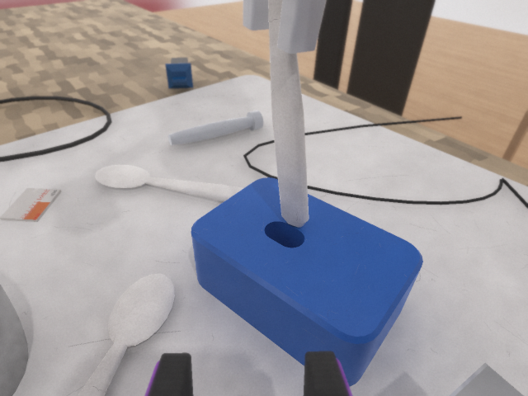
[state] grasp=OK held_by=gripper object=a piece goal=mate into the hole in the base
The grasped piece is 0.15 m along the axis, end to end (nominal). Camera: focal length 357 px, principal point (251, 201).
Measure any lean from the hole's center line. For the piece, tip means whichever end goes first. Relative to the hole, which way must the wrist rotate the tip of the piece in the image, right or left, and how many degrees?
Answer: Left, 8 degrees
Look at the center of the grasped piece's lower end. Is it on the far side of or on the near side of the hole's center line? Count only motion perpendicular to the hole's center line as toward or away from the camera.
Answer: far side
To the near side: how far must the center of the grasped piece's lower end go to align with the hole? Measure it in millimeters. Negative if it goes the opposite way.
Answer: 7.4
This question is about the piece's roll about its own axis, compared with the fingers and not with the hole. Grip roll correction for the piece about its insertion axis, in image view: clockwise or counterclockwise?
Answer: clockwise
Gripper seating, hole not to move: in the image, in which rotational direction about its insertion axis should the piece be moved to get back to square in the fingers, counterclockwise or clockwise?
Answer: Clockwise
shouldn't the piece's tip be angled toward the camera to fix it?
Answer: no
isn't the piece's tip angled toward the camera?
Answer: yes
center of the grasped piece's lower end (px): (295, 223)
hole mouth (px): (284, 234)
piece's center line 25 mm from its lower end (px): (292, 178)
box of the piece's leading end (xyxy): [287, 219, 303, 227]
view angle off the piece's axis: 53°
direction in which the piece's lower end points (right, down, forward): [0.12, 0.84, 0.53]
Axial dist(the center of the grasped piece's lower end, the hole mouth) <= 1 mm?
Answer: yes
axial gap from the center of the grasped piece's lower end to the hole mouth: 0.9 mm
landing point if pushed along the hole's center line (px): (295, 224)
